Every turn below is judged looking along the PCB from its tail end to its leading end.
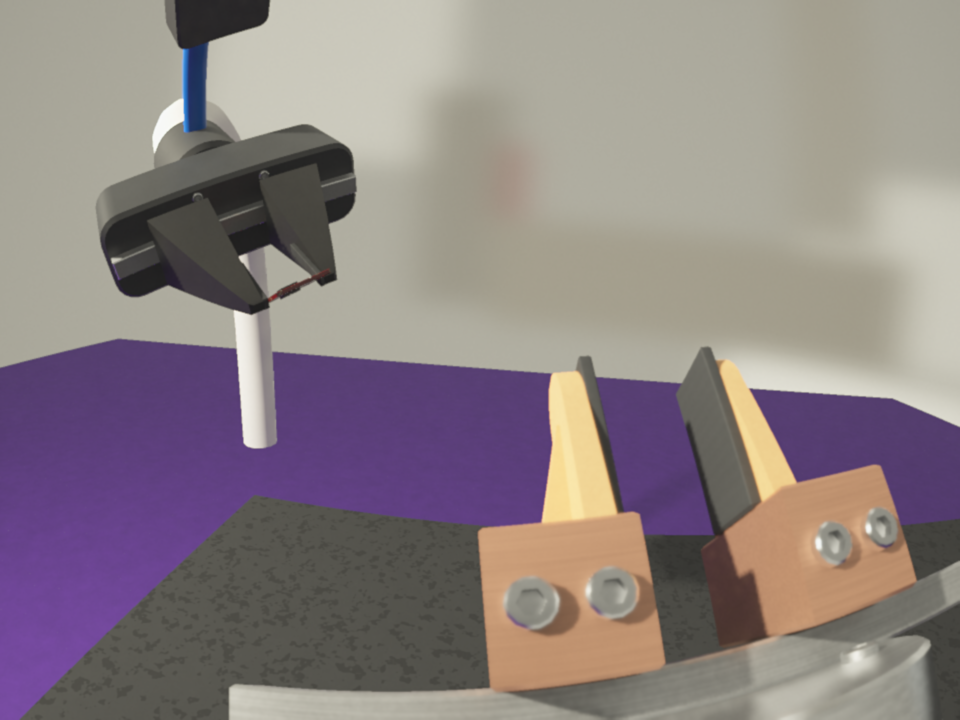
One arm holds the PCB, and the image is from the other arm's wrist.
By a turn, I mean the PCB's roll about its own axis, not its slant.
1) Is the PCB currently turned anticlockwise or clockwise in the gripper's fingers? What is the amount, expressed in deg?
clockwise, 3°
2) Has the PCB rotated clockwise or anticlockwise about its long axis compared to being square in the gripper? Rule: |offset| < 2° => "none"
clockwise
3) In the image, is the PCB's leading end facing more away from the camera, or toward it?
toward
